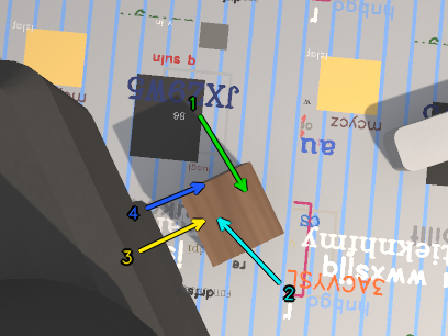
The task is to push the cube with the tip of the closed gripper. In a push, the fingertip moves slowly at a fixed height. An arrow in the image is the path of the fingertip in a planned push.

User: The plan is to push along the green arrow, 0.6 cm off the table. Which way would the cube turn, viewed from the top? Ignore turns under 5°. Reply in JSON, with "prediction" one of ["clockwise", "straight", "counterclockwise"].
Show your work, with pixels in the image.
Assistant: The push goes from (200, 116) to (244, 189).
In the image, it goes mostly down.
The center of mass is at (227, 211).
The push's line passes right of the center of mass.
Pushing down, right of the center of mass, turns it clockwise.
Answer: {"prediction": "clockwise"}
